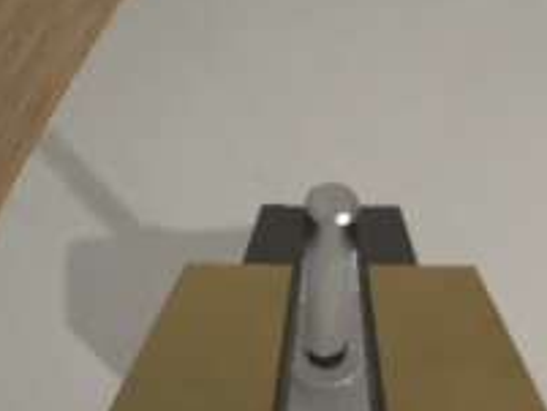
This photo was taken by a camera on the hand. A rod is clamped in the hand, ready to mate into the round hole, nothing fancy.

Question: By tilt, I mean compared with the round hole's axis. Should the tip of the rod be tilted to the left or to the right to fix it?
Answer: The tip should be tilted to the right.
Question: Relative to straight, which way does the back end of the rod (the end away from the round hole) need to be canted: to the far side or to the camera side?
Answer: Camera side
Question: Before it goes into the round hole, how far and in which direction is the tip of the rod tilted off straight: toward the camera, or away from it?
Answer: 2° toward the camera
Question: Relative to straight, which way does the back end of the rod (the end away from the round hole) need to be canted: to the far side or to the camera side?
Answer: Camera side
